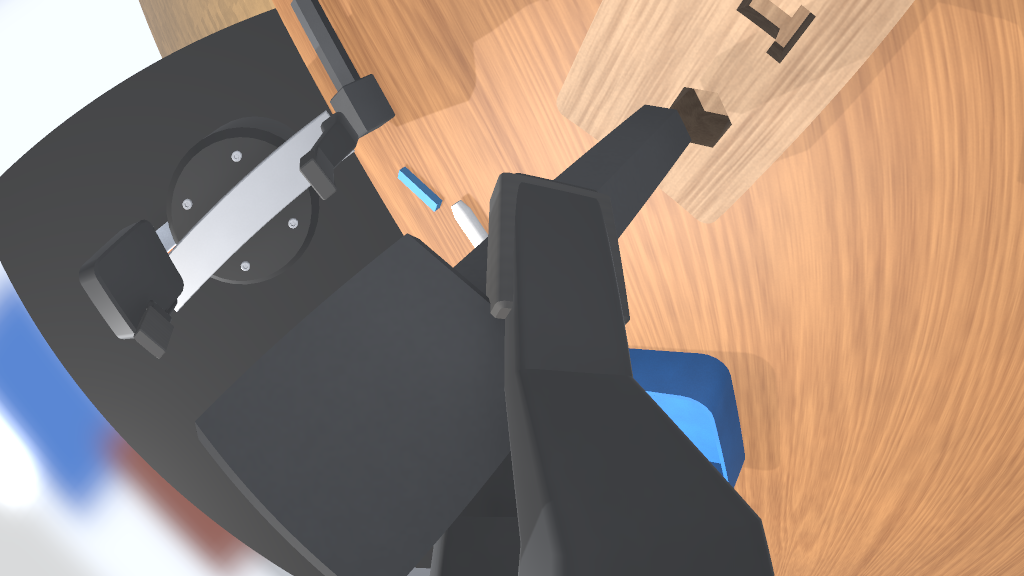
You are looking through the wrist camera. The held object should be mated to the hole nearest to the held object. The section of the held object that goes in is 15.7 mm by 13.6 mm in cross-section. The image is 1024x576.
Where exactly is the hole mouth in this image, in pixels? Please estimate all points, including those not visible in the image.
(699, 117)
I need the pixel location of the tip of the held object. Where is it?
(660, 133)
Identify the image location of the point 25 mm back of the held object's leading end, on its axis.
(618, 177)
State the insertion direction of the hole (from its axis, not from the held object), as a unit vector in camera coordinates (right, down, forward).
[0.58, -0.61, 0.54]
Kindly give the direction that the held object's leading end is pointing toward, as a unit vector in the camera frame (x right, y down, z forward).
[0.58, -0.61, 0.54]
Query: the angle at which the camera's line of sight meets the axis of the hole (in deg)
22
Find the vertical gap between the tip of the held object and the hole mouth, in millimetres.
17.5
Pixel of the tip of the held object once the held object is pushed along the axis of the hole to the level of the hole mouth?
(679, 113)
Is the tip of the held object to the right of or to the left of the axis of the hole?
Left
